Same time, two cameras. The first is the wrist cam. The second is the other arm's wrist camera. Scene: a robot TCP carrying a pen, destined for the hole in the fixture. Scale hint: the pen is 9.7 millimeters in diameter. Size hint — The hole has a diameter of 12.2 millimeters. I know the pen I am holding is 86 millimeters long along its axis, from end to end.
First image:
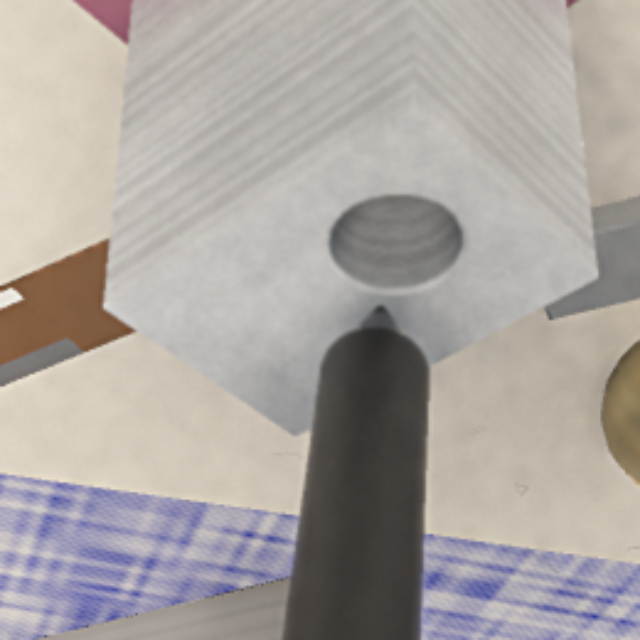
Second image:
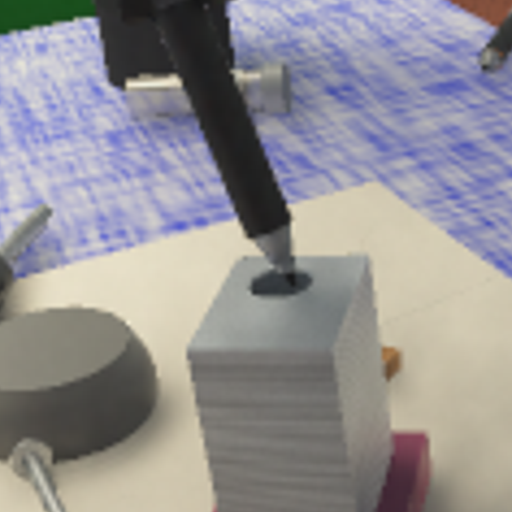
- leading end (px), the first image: (380, 309)
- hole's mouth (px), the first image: (395, 246)
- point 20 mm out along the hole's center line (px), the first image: (401, 423)
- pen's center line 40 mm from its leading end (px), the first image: (357, 570)
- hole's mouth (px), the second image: (280, 282)
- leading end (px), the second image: (294, 286)
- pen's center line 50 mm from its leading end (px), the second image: (192, 43)
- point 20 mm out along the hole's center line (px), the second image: (266, 188)
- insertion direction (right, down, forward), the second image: [0.11, 0.94, 0.31]
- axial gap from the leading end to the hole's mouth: 1.8 mm
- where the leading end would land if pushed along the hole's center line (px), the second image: (295, 294)
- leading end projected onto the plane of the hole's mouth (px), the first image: (380, 295)
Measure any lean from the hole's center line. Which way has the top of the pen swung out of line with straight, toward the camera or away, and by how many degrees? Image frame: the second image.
Away from the camera, 15°
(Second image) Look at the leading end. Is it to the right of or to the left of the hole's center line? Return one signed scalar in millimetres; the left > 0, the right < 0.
-2.5
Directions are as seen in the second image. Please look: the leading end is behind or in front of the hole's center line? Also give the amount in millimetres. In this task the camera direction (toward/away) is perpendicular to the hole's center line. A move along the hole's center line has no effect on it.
in front, 6.2 mm
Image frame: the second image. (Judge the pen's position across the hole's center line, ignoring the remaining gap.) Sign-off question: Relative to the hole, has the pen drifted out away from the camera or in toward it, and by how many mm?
In toward the camera, 6.2 mm
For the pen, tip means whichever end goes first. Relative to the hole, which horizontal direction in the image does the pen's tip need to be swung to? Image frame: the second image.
Left
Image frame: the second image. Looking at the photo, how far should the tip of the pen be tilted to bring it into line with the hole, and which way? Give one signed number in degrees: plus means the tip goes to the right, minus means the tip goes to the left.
-14°
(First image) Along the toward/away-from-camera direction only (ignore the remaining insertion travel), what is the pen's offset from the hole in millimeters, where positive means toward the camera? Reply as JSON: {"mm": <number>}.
{"mm": -6.5}
